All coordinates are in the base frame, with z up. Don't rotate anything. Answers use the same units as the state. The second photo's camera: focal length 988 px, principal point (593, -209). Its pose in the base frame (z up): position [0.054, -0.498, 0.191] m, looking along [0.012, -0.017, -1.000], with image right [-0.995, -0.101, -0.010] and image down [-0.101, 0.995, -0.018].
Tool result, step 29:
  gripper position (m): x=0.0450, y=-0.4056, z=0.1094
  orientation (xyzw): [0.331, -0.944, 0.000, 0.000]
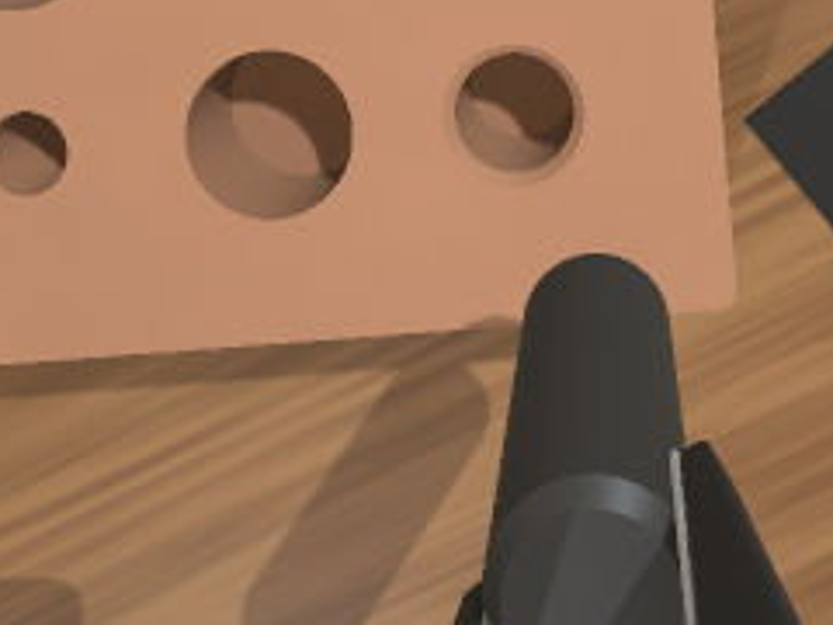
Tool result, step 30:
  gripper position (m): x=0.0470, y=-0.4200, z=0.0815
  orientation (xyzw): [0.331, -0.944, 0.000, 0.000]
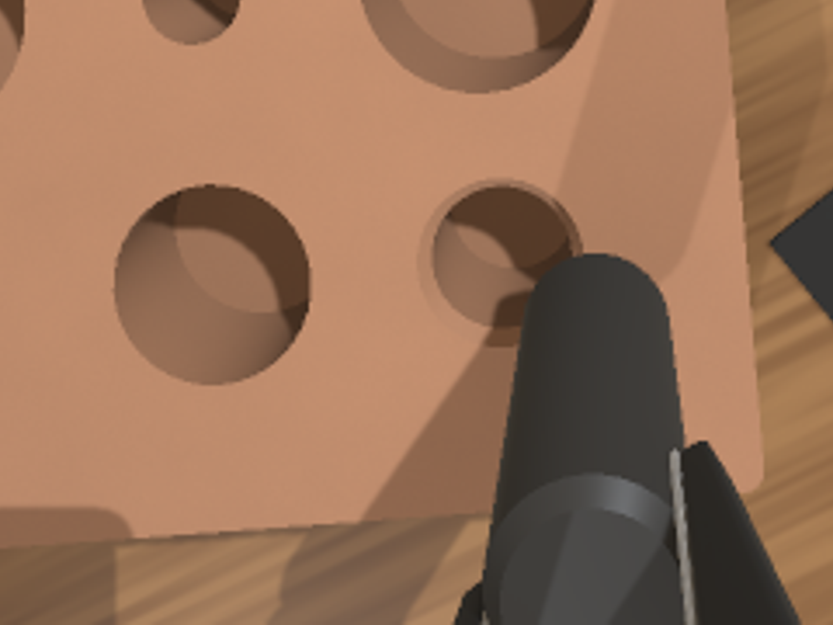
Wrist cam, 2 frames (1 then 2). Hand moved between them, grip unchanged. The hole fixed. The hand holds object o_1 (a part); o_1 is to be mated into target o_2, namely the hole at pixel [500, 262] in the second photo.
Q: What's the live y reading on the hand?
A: -0.4200

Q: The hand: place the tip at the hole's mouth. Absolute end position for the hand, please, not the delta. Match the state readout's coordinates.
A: x=0.0628, y=-0.4246, z=0.0760

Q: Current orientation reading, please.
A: [0.331, -0.944, 0.000, 0.000]

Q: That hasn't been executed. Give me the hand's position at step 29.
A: x=0.0450, y=-0.4056, z=0.1094
